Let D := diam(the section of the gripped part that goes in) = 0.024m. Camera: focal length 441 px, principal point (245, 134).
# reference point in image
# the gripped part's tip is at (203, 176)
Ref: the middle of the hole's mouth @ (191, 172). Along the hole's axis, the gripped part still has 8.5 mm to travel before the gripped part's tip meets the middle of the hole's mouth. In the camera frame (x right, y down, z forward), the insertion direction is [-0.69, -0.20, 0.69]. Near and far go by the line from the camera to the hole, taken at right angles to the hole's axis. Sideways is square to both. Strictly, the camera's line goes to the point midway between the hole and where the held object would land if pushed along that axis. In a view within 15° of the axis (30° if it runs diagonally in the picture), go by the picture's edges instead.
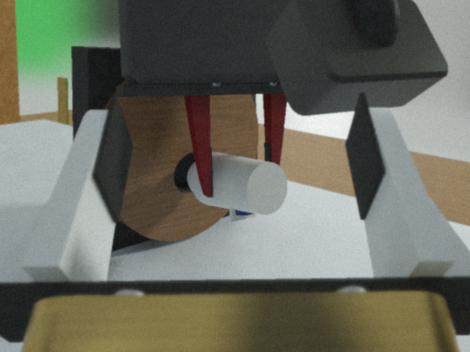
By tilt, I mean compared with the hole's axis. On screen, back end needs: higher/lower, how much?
Lower, 6.8°
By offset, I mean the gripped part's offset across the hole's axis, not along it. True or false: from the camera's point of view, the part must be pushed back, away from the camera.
False
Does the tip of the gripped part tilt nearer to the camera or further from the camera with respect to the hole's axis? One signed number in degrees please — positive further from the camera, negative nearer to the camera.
11.5
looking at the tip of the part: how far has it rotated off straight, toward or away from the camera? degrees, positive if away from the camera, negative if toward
+11.5°
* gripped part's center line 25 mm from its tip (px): (225, 180)
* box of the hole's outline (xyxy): [175, 153, 206, 191]
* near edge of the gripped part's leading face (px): (188, 170)
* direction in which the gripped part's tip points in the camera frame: [-0.60, -0.02, 0.80]
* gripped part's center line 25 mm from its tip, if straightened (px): (229, 188)
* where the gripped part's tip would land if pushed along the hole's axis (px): (194, 173)
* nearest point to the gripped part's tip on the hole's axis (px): (199, 176)
